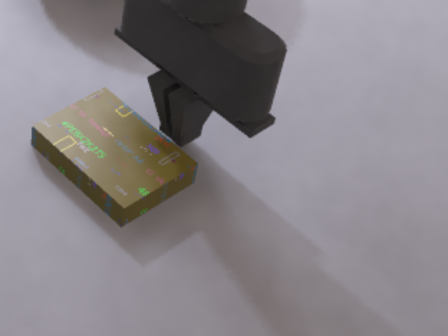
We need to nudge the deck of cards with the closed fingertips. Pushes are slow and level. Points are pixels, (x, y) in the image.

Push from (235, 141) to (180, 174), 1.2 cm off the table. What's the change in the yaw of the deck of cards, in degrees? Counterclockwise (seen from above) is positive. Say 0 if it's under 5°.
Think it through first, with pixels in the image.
In the image, it goes mostly left.
The center of mass is at (112, 153).
The push's line passes below the center of mass.
Pushing left, below the center of mass, turns it clockwise.
Answer: -18
